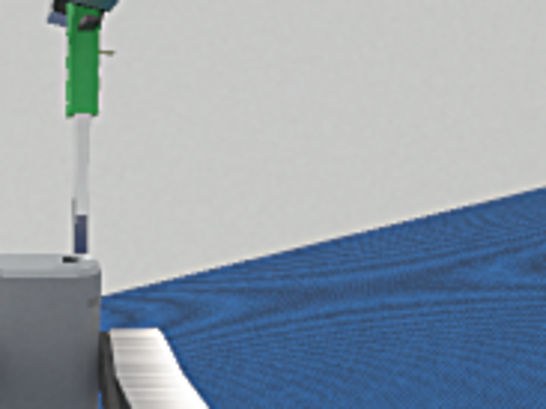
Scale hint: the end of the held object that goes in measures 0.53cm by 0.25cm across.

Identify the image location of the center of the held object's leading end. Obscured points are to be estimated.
(79, 254)

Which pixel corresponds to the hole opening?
(70, 259)

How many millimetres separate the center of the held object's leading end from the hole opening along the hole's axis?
1.4 mm

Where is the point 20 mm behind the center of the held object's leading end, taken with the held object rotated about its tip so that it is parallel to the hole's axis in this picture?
(80, 144)

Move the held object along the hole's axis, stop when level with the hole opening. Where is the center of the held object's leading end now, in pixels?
(79, 261)

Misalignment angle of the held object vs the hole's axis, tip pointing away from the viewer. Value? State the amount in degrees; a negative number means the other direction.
-11

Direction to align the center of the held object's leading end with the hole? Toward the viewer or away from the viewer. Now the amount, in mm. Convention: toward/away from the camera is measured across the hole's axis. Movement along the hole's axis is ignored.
Hard to tell from this view: somewhere between 1.0 mm toward and 11.0 mm away. A closer look or another angle would help.

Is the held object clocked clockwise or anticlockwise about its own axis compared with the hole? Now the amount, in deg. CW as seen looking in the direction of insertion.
Hard to tell from this view: somewhere between 8° clockwise and 41° anticlockwise. I'd look again from closer, or from another side.
